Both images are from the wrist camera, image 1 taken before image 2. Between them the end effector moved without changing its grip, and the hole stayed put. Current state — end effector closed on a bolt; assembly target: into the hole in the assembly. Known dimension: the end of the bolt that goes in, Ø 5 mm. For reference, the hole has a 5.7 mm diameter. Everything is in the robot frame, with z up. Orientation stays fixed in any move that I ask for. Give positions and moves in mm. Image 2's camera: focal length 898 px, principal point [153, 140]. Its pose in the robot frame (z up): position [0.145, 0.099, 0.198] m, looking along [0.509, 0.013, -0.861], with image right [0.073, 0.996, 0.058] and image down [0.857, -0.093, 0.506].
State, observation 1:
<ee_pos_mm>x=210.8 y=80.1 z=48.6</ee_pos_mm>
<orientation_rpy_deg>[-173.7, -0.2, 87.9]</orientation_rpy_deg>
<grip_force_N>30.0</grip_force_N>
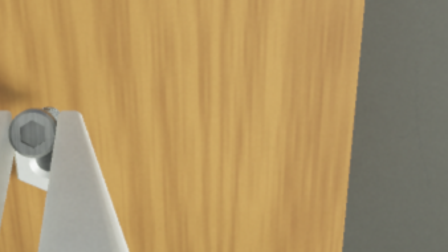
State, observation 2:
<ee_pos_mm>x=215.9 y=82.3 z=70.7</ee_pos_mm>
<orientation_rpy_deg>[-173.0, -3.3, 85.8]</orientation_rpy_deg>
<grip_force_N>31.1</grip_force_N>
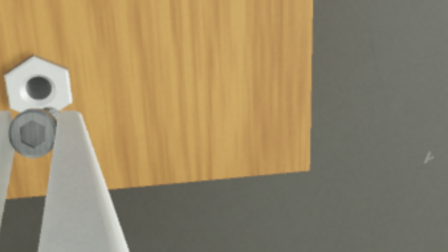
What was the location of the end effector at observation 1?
x=210.8 y=80.1 z=48.6
